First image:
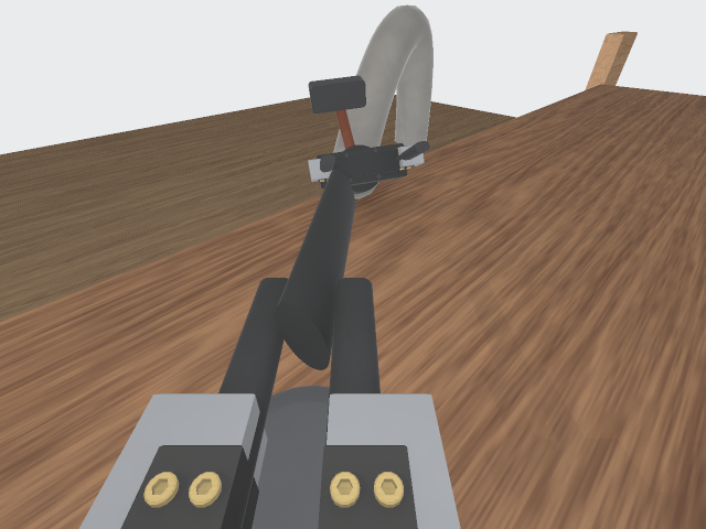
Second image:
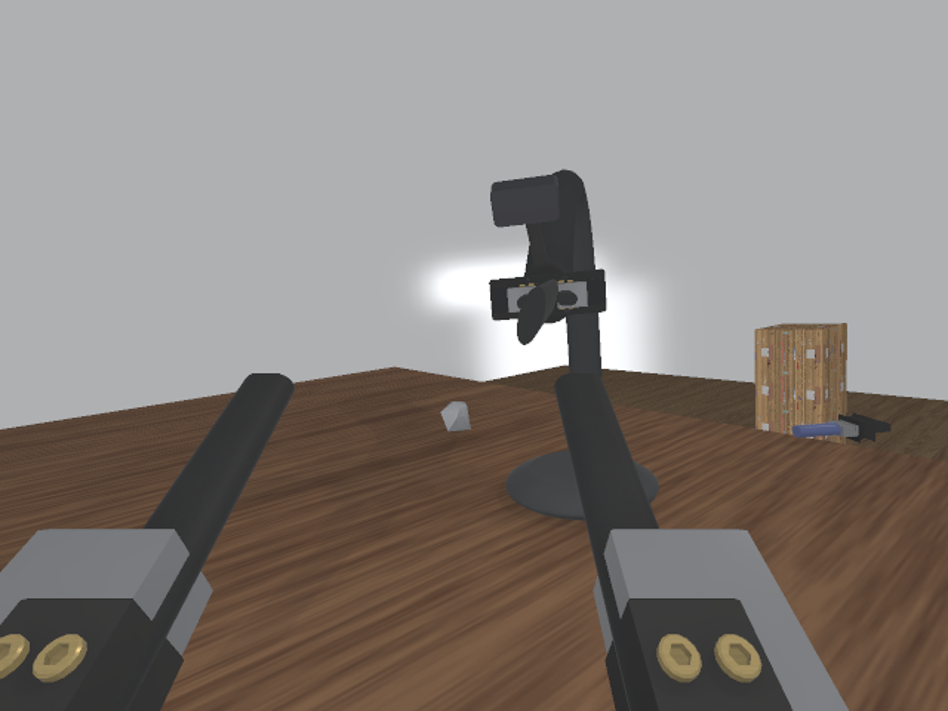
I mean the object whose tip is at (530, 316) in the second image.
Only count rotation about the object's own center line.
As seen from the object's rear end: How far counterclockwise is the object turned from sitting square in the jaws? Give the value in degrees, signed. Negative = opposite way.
20
